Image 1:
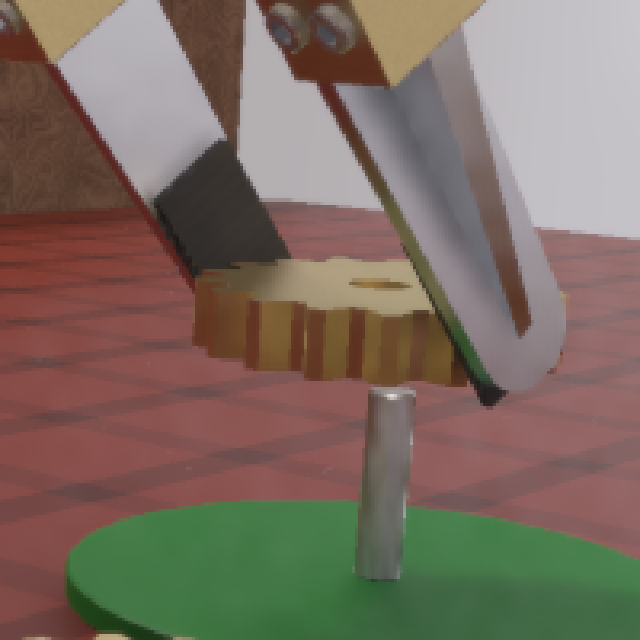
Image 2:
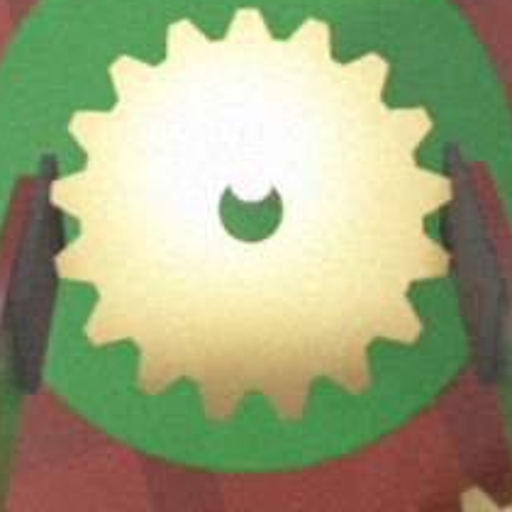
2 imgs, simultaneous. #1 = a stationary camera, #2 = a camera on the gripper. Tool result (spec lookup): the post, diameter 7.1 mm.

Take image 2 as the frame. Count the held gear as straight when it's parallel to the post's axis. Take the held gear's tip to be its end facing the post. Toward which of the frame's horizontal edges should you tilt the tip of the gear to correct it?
Toward the bottom edge

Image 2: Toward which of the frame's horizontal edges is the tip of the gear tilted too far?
Toward the top edge

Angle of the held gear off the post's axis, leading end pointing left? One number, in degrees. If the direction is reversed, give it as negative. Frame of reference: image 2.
1

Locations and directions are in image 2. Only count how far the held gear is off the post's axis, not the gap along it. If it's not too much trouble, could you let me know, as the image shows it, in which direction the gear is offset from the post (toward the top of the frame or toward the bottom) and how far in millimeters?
Toward the bottom of the frame, 3.8 mm

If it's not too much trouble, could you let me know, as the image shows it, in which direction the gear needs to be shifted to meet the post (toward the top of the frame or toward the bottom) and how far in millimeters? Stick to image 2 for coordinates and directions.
Toward the top of the frame, 3.8 mm
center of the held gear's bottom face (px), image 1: (375, 349)
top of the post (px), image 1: (392, 390)
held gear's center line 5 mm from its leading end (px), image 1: (377, 315)
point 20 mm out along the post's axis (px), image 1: (403, 255)
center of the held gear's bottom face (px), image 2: (249, 206)
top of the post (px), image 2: (250, 179)
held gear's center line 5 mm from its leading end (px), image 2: (250, 207)
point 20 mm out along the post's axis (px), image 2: (250, 177)
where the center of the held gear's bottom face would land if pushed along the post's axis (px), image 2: (249, 205)
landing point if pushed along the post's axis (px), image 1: (371, 391)
